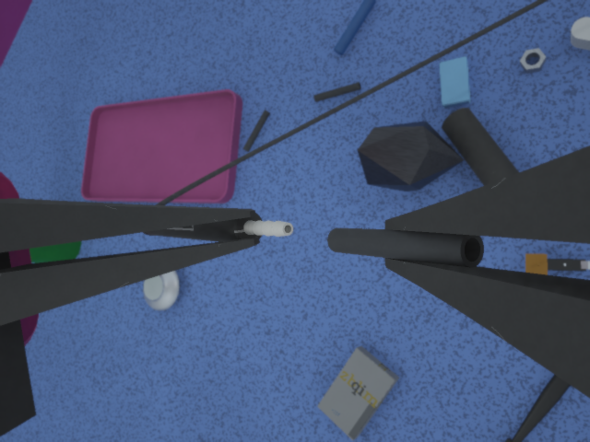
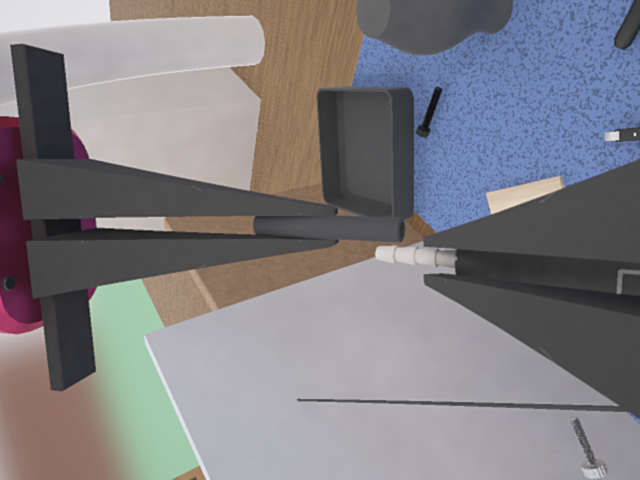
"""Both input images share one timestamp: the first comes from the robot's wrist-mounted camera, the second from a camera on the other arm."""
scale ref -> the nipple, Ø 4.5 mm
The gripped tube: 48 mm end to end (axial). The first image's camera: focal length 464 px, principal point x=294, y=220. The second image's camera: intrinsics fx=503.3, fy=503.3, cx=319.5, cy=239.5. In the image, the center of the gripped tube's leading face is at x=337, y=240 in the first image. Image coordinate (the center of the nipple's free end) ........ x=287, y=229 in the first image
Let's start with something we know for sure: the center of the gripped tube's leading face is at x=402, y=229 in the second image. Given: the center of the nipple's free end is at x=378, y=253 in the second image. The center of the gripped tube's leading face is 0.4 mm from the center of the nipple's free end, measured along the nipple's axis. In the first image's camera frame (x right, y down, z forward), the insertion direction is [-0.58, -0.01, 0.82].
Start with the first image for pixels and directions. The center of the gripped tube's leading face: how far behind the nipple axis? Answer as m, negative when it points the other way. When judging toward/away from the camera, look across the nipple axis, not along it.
0.0174
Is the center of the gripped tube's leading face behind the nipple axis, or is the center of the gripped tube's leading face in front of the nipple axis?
Behind
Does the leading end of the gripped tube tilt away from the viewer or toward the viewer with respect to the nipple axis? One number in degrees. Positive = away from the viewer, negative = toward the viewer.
5
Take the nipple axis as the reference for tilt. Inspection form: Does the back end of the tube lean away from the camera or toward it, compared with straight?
The back end leans 5° toward the camera.
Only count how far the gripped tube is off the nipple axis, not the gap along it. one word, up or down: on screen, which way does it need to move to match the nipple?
up
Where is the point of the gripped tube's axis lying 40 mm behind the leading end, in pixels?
x=443, y=247
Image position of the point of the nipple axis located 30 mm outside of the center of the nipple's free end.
x=364, y=231
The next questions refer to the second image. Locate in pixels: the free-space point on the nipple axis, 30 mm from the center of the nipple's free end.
x=281, y=245
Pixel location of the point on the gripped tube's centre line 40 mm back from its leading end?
x=279, y=225
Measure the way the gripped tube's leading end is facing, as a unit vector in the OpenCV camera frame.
[0.90, 0.04, -0.44]
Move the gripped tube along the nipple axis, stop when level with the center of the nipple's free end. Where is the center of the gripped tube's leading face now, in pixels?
x=403, y=229
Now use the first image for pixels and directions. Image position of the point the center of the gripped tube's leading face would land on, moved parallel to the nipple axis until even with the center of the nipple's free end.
x=336, y=240
